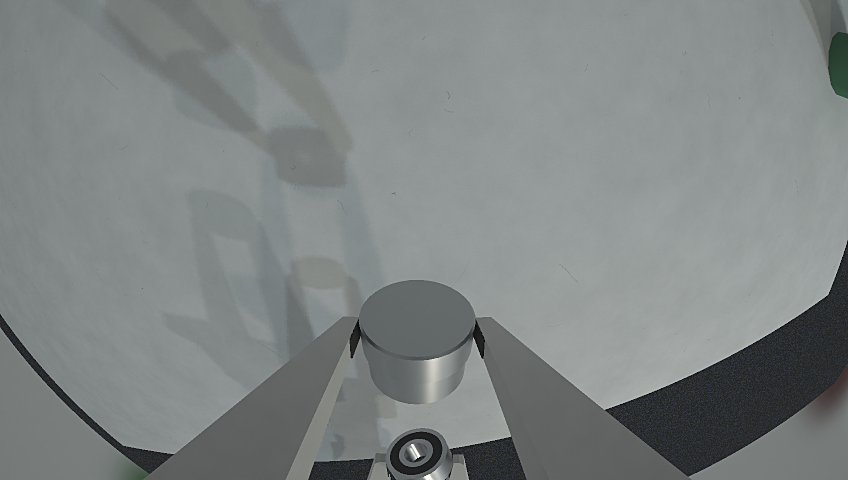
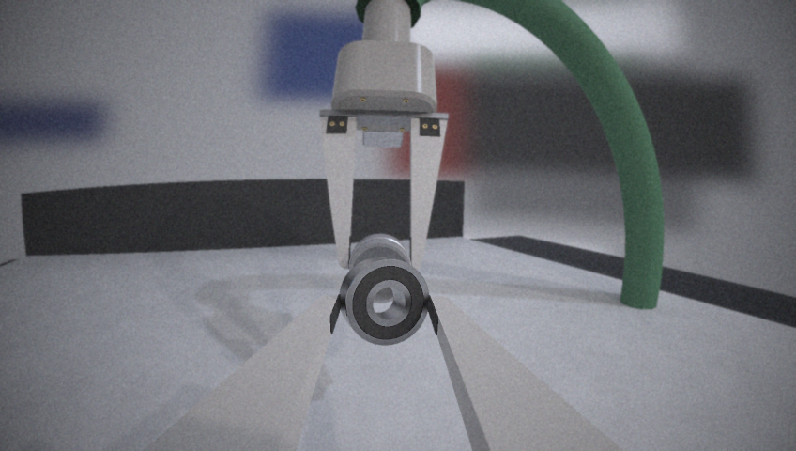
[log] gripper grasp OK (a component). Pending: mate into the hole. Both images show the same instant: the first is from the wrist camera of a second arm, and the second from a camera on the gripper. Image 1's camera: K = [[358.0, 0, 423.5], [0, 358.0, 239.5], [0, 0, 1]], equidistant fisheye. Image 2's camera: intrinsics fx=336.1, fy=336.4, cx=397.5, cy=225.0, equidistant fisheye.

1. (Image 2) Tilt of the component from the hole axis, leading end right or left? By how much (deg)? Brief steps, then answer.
Leading end at (378, 297)
10 mm back along its center line: (386, 301)
If it were straight, that would be at (378, 305)
The difference has a component of 7.2 px right
At about 2.4 px/mm, that's 7.2 / 2.4 = 3.0 mm
Its tail end leans asin(3.0 / 10) = 17° that way, so its leading end points left
Answer: Left, 17°
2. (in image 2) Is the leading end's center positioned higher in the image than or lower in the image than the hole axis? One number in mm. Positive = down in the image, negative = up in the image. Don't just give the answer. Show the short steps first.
Leading end at (378, 297), hole at (380, 274)
Gap along the axis ≈ 70.3 mm
Pushed straight in, it lands at (379, 260)
Its miss has a component of 13.9 px up in the image
Scale that way ≈ 1.48 px/mm
Offset = 13.9 / 1.48 = 9.4 mm
Answer: -9.4
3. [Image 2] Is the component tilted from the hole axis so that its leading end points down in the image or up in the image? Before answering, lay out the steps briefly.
Leading end at (378, 297)
10 mm back along its center line: (386, 301)
If it were straight, that would be at (378, 305)
The difference has a component of 3.5 px up in the image
At about 2.22 px/mm, that's 3.5 / 2.22 = 1.6 mm
Its tail end leans asin(1.6 / 10) = 9° that way, so its leading end points down in the image
Answer: Down
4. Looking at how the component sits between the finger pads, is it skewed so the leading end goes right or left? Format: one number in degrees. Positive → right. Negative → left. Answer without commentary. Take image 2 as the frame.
-18
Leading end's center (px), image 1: (415, 452)
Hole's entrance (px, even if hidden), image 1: (417, 365)
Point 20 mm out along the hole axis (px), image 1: (417, 391)
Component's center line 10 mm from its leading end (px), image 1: (420, 461)
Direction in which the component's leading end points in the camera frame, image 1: [-0.28, -0.89, -0.35]
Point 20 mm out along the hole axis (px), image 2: (380, 283)
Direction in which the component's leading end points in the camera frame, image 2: [-0.35, 0.03, 0.94]
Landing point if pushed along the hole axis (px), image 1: (415, 382)
